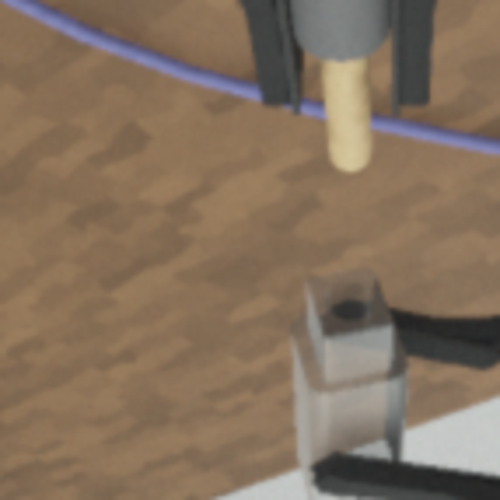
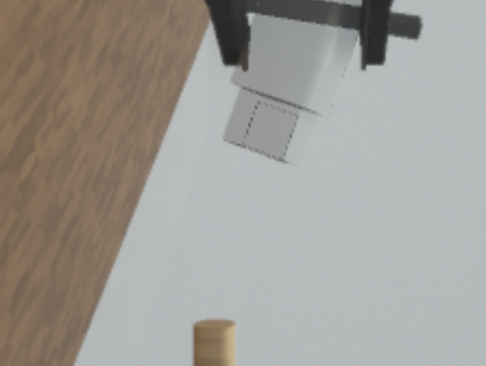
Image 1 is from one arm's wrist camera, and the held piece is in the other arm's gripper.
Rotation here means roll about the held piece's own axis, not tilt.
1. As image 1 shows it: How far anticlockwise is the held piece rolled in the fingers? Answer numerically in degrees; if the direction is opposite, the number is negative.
+15.5
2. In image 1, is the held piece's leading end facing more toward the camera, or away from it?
Toward
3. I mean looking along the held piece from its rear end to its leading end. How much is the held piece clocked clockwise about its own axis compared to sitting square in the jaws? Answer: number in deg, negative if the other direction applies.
+15.5
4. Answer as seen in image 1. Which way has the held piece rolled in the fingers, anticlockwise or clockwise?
Anticlockwise
